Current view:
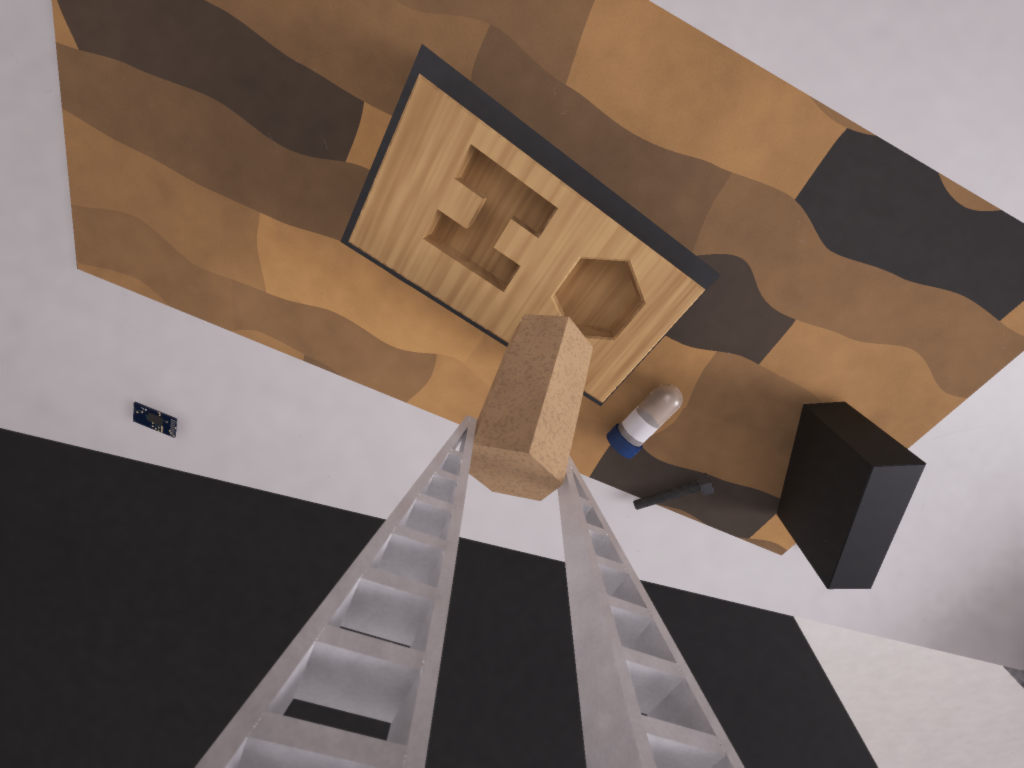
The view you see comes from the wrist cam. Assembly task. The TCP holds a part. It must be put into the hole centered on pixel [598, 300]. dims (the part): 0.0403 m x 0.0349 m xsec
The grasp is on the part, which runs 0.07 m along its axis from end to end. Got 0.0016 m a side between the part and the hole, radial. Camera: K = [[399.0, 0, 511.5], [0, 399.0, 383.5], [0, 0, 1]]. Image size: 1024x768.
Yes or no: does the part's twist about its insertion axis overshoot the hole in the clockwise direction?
No
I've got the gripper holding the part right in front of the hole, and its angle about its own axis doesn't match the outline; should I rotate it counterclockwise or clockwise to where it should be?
Rotate it 9° clockwise.
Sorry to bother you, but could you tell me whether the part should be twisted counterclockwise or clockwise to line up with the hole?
Clockwise
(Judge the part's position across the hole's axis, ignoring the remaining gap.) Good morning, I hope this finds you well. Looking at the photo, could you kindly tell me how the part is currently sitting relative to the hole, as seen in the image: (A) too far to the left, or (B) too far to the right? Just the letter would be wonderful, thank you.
A
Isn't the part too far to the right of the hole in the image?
No
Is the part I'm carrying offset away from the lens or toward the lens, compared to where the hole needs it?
It's offset away from the lens.
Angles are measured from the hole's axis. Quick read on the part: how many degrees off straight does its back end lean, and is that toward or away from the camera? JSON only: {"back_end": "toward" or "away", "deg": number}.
{"back_end": "away", "deg": 19}
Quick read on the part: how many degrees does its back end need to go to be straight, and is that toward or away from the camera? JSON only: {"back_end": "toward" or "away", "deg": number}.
{"back_end": "toward", "deg": 19}
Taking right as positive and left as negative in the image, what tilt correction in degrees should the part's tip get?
-17°
